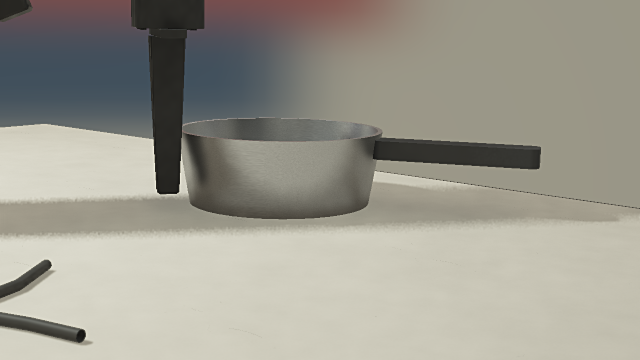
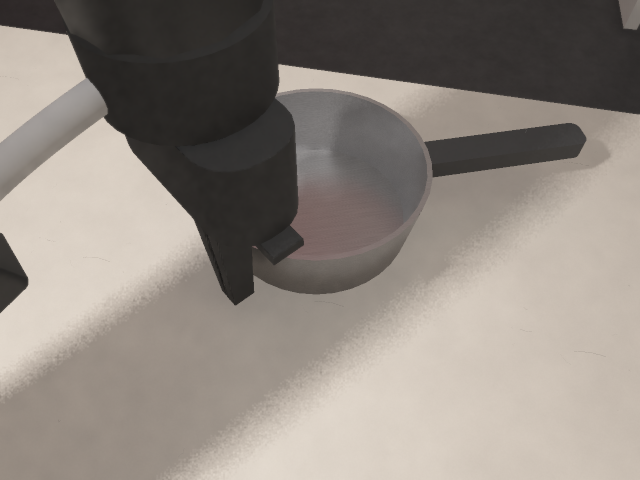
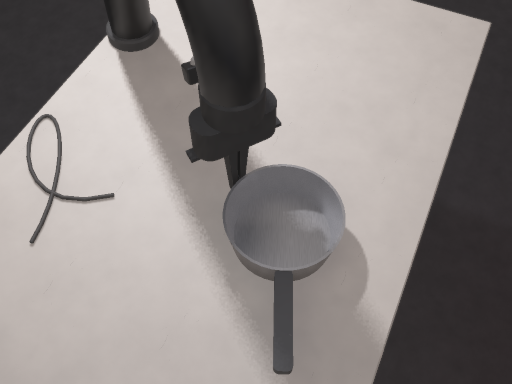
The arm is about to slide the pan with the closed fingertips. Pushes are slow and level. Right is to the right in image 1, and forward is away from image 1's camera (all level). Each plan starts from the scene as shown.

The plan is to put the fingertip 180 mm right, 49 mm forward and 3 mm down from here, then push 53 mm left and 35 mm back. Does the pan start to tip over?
No.

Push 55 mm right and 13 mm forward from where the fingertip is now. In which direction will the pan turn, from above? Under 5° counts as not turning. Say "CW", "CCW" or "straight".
CCW

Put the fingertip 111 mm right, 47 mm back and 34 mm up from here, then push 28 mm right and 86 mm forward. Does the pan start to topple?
No.

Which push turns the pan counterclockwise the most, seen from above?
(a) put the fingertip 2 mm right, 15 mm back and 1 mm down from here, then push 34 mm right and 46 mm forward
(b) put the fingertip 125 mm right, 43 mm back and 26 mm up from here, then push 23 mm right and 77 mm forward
(b)

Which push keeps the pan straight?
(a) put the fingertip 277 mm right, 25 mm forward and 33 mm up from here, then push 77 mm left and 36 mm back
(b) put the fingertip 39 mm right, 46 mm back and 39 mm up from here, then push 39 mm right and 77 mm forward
(b)

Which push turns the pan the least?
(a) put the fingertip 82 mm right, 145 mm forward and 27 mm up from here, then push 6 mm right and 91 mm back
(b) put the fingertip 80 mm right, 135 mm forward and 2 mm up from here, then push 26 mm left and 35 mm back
(a)

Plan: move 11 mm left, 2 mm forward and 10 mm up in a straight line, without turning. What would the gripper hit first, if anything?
Nothing
